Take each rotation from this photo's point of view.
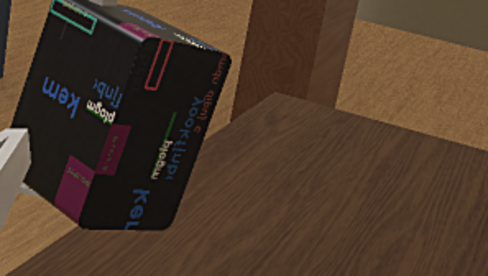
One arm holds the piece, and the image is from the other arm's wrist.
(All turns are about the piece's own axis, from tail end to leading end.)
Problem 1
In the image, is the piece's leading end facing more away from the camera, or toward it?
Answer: Toward
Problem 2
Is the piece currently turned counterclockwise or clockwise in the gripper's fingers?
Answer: Clockwise
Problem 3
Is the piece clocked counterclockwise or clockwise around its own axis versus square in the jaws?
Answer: Clockwise
